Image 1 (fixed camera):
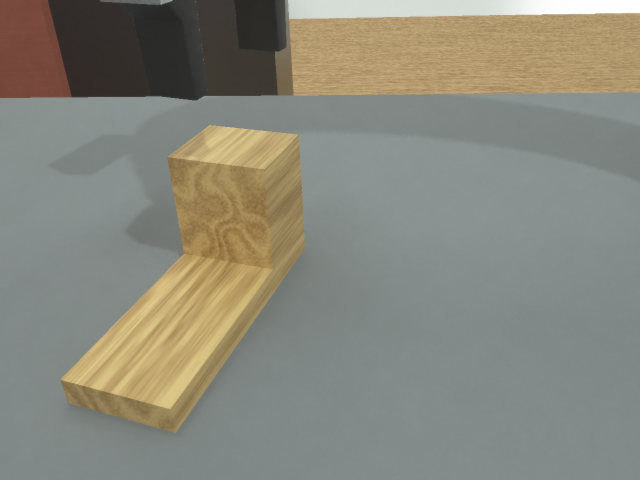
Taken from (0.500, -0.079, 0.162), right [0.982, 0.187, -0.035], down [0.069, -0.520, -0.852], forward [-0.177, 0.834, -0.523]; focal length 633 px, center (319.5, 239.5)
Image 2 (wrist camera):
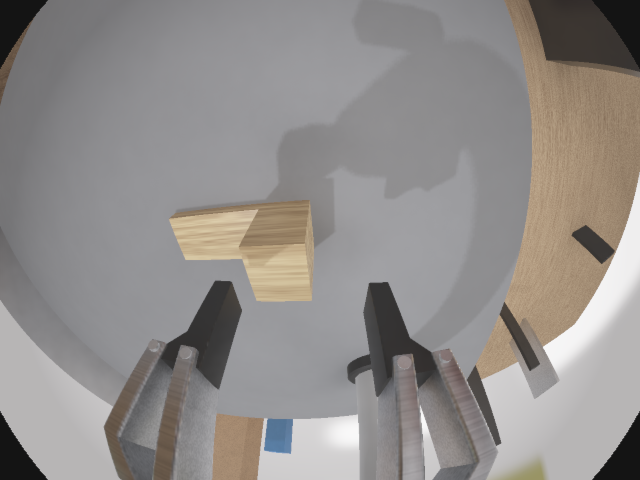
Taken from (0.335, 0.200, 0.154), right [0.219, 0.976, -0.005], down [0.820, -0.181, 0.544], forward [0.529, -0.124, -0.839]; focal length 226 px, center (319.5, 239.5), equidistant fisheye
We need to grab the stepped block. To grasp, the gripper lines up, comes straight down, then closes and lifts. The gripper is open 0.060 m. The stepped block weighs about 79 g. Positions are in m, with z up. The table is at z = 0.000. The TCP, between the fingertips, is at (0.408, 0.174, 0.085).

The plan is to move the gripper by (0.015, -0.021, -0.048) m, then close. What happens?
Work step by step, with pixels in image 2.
Open fingertips: (239, 265) and (325, 266)
Their height above the table: 0.038 m
Way in: clear.
The fingers overlap it by 0.020 m from their tips.
Width at the pads: 0.036 m
Once gripped, the pads press on it head-on.
Weight: about 79 g
Center of mass: (261, 243), 0.020 m horizontally from the middle of where it's gripped
The pads can hold that.
Answer: It's held firmly, and lifts cleanly.
